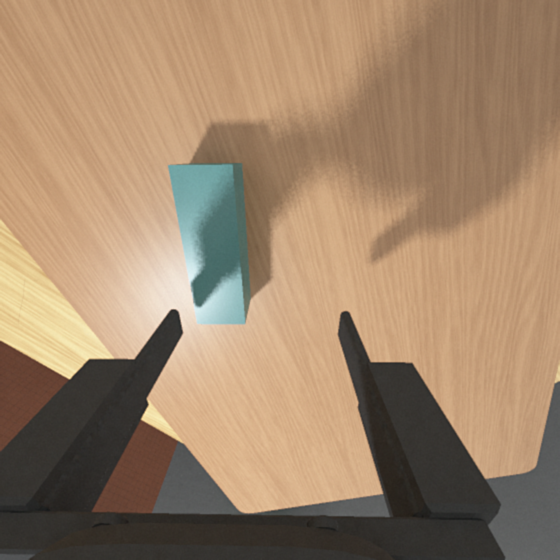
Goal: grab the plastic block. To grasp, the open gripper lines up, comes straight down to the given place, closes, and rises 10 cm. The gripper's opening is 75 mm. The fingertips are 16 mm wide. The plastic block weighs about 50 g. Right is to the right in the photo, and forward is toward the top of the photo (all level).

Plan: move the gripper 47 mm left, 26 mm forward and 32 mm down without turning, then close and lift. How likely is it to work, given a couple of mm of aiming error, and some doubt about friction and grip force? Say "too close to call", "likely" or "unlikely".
too close to call
